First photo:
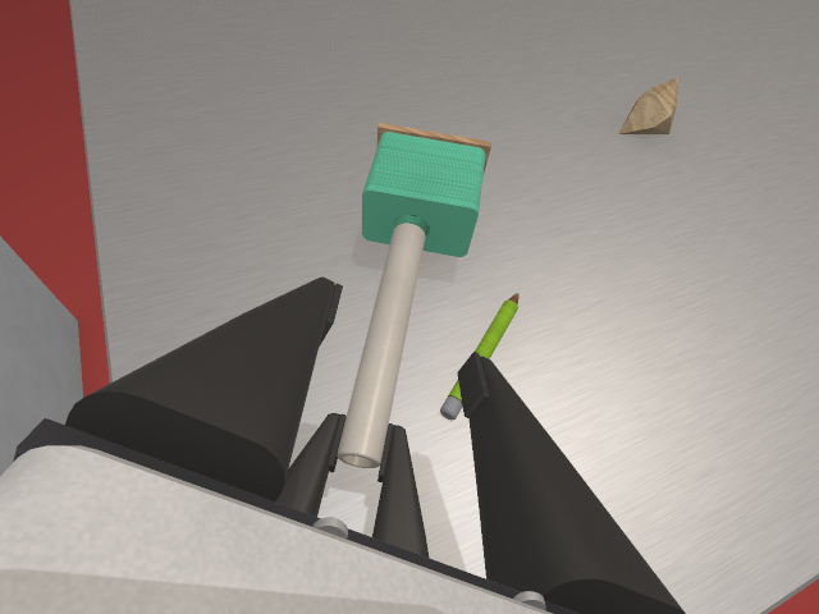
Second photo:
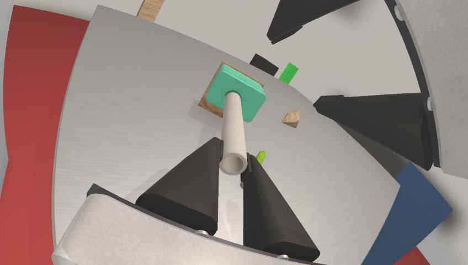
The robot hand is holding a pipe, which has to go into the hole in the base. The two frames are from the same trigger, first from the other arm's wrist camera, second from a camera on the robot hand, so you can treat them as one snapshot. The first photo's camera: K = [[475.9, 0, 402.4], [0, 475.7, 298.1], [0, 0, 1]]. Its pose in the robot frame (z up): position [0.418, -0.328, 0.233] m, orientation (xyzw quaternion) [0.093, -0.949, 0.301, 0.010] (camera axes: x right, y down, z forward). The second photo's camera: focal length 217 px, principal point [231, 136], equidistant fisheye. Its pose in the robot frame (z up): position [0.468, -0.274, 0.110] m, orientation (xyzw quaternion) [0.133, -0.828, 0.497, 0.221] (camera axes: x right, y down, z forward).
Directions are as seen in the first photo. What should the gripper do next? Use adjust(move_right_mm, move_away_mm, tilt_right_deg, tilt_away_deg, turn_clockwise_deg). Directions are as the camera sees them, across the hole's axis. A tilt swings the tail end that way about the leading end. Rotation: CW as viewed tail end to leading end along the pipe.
adjust(0.3, 0.5, 0, 0, 0)
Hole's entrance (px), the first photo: [411, 228]
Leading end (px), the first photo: [409, 235]
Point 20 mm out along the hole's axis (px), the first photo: [405, 256]
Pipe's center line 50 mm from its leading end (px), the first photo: [391, 312]
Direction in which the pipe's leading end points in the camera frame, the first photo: [0.17, -0.80, 0.57]
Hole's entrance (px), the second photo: [232, 98]
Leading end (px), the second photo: [232, 99]
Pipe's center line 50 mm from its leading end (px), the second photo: [232, 117]
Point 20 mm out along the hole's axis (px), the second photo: [232, 104]
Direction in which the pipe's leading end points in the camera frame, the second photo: [0.00, -0.47, 0.88]
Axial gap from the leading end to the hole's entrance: 5 mm
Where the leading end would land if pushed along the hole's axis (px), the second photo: [232, 98]
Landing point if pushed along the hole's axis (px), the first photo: [410, 227]
